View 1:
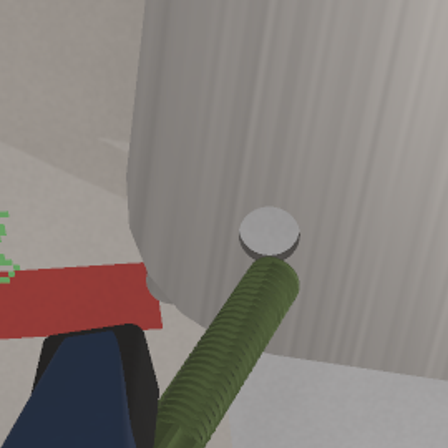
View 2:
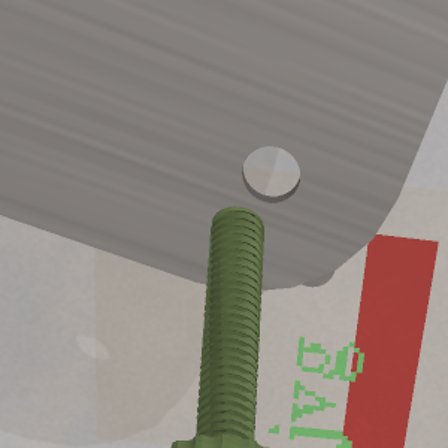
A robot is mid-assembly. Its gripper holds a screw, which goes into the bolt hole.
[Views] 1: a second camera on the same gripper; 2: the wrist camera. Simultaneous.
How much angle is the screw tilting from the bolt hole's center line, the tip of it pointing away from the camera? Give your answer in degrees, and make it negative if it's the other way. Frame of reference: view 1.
-3

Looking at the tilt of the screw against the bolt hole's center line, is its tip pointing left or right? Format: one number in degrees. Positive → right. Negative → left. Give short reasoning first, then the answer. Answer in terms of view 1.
Tip at (274, 280)
20 mm back along its center line: (191, 408)
If it were straight, that would be at (276, 403)
The difference has a component of 85.8 px left
At about 12.94 px/mm, that's 85.8 / 12.94 = 6.6 mm
Its rear end leans asin(6.6 / 20) = 19° that way, so its tip points right
Answer: 19

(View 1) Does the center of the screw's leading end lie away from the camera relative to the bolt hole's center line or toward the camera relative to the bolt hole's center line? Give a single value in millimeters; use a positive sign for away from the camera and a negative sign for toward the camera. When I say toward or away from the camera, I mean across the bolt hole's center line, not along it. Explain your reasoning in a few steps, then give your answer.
View 1: tip at (274, 280), bolt hole at (269, 235)
View 2: tip at (237, 225), bolt hole at (271, 175)
Let g be the gap along the axis, d the offset away from view 1's camera, and s the offset to the right in view 1
s ≈ 0.4 mm
In view 1 it looks 3.8 mm out along the axis: 0.44 g + 0.9 d = 3.8
In view 2 it looks -2.6 mm across the axis (right is positive): 1.0 d + 0.04 s = -2.6
Solving: g = 14.0 mm, d = -2.6 mm
Answer: -2.6

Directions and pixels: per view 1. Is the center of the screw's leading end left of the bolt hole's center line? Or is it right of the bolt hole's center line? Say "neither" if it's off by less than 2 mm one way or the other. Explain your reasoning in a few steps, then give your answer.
Tip at (274, 280), bolt hole at (269, 235)
Gap along the axis ≈ 14.0 mm
Pushed straight in, it lands at (273, 210)
Its miss has a component of 4.1 px right
Scale that way ≈ 10.44 px/mm
Offset = 4.1 / 10.44 = 0.4 mm
Answer: neither
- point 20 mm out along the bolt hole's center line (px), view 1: (270, 340)
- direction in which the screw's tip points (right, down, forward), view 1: [0.30, -0.65, 0.70]
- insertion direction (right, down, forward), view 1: [-0.04, -0.64, 0.77]
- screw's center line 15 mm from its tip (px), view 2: (230, 348)
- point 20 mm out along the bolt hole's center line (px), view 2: (261, 262)
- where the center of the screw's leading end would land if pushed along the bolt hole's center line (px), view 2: (246, 166)
